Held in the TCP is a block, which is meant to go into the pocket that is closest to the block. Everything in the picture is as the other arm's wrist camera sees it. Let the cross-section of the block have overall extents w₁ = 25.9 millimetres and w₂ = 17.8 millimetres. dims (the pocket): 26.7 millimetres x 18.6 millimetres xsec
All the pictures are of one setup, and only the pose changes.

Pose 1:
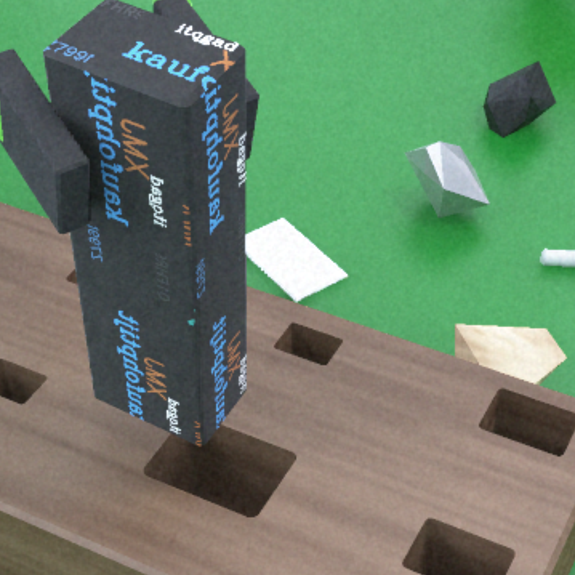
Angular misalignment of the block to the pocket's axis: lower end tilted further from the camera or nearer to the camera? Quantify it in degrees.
further, 4°
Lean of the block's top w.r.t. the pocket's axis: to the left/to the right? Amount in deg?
right, 3°
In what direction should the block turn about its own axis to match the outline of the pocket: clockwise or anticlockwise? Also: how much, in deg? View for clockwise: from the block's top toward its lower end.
anticlockwise, 1°
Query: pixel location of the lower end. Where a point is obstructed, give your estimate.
[171, 394]
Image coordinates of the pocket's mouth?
[220, 463]
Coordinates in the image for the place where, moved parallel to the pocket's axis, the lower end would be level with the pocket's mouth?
[177, 436]
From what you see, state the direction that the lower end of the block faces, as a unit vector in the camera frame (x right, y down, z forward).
[-0.06, 0.67, 0.74]

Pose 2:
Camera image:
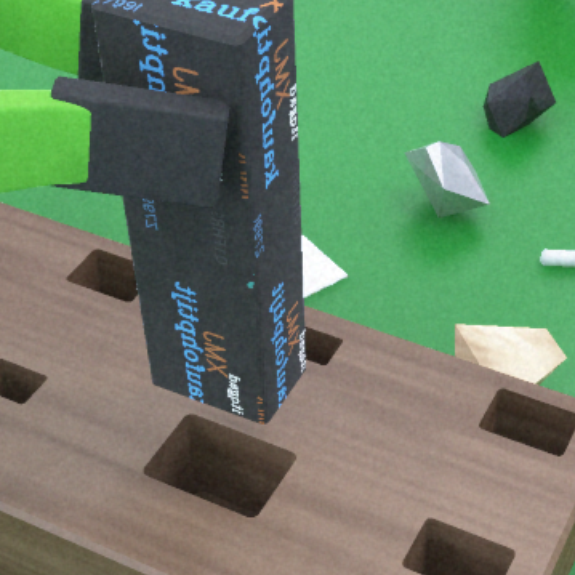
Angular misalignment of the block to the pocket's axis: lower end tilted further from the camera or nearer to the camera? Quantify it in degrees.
0°
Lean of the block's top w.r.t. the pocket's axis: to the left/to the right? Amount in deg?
0°
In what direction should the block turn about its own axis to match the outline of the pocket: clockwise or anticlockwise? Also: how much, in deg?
clockwise, 1°
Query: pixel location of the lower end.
[230, 377]
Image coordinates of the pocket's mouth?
[220, 463]
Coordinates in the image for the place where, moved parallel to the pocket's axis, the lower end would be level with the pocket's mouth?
[235, 438]
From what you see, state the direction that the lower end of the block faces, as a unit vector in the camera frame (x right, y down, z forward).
[0.00, 0.72, 0.69]

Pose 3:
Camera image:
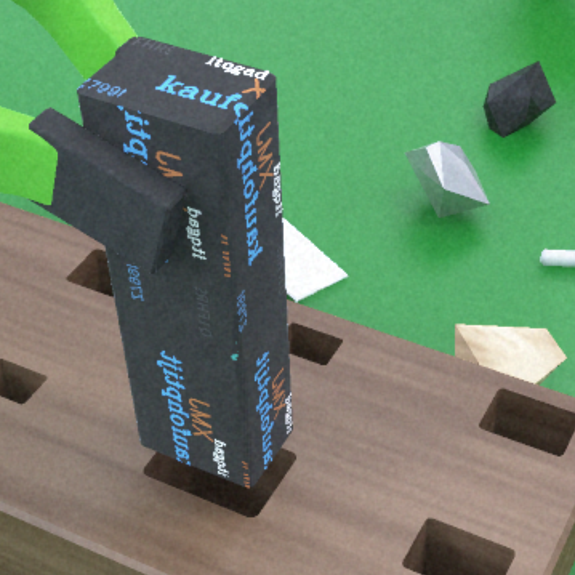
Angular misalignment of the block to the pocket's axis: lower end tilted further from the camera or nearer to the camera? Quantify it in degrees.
0°
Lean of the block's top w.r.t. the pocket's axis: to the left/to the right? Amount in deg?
0°
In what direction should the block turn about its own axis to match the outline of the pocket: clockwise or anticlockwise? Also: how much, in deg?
0°
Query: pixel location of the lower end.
[217, 438]
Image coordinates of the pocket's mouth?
[220, 463]
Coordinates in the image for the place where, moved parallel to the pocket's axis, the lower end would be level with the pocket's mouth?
[220, 463]
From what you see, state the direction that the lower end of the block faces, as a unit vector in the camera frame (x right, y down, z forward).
[0.00, 0.72, 0.69]

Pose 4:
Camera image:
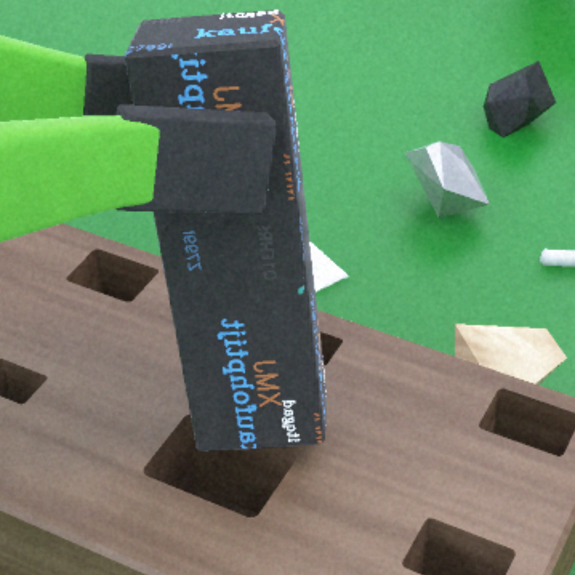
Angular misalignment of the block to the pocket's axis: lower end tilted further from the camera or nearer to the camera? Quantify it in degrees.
nearer, 12°
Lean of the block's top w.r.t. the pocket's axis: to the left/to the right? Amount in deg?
left, 3°
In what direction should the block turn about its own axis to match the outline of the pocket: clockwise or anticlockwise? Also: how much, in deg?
clockwise, 26°
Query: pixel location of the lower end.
[263, 424]
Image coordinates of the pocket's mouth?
[220, 463]
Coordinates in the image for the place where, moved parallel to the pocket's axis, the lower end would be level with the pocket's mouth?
[264, 438]
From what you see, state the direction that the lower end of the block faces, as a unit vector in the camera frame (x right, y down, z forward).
[0.08, 0.84, 0.53]

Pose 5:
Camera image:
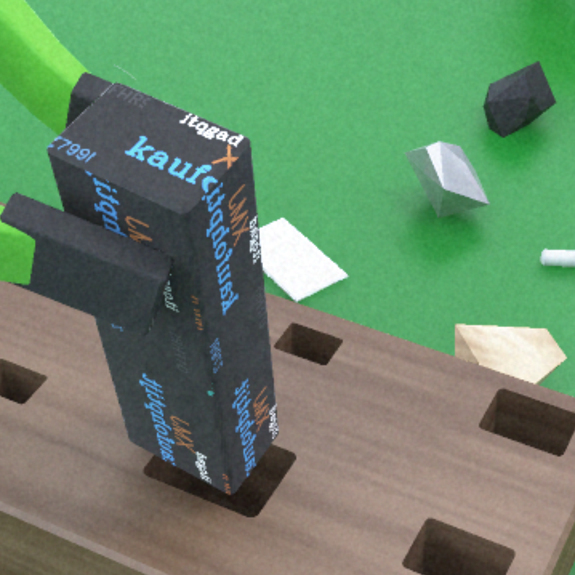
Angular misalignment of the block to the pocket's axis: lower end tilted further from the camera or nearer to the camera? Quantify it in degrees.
further, 9°
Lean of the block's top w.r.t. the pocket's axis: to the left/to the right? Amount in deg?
left, 2°
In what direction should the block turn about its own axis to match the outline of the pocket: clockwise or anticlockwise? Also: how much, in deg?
anticlockwise, 4°
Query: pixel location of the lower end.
[204, 436]
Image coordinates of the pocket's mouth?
[220, 463]
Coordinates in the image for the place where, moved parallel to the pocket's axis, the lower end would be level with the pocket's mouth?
[206, 452]
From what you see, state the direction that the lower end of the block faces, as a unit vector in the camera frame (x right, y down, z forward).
[0.01, 0.60, 0.80]

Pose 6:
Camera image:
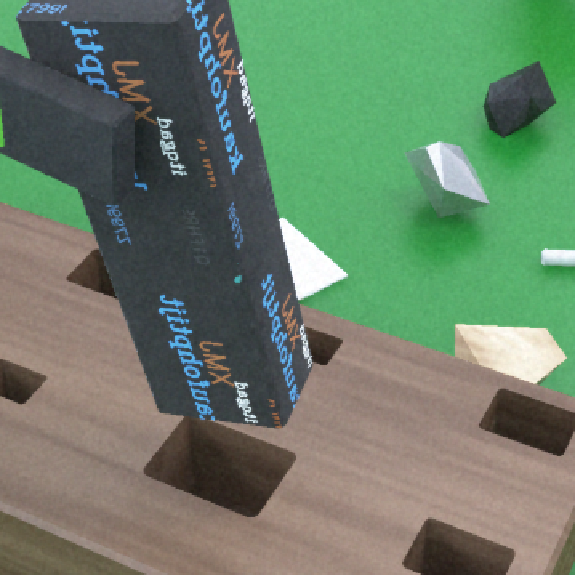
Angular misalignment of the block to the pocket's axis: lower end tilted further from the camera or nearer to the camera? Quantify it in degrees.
nearer, 3°
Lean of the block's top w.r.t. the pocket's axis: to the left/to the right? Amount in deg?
left, 8°
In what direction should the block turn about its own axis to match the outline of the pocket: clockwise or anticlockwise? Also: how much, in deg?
clockwise, 9°
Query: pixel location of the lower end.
[236, 389]
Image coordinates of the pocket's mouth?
[220, 463]
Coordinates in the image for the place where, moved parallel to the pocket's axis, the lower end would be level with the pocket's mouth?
[244, 472]
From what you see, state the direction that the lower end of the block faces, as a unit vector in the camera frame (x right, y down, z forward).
[0.15, 0.73, 0.67]

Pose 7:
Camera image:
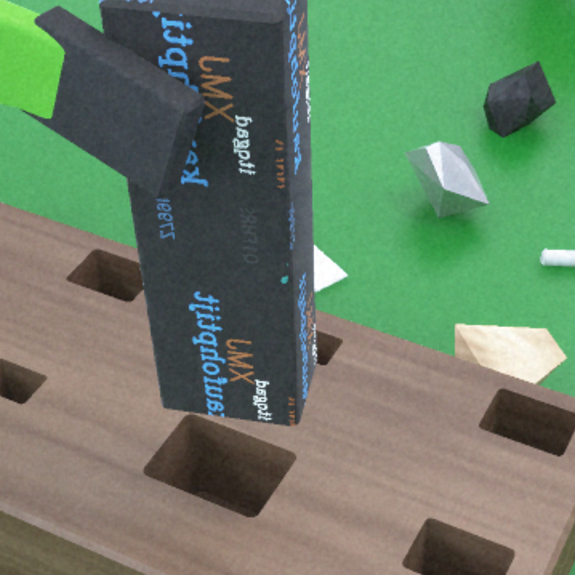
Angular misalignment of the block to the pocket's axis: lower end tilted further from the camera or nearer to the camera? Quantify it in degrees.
0°
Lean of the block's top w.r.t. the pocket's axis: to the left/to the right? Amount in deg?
0°
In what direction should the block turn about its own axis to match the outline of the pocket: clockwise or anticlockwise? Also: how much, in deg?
clockwise, 16°
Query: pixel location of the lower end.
[240, 385]
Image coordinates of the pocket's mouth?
[220, 463]
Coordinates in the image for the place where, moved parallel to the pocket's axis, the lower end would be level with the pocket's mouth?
[248, 475]
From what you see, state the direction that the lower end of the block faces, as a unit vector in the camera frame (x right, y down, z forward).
[0.00, 0.72, 0.69]
